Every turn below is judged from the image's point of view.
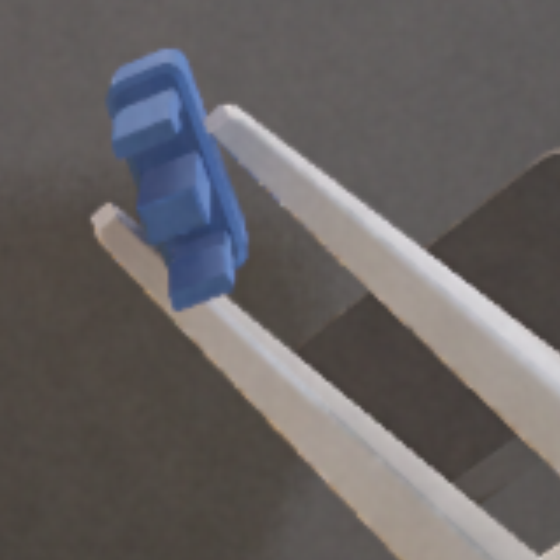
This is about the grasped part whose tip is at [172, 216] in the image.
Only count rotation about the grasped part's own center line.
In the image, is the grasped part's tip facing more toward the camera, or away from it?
Toward

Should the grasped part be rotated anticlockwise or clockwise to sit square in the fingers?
Anticlockwise
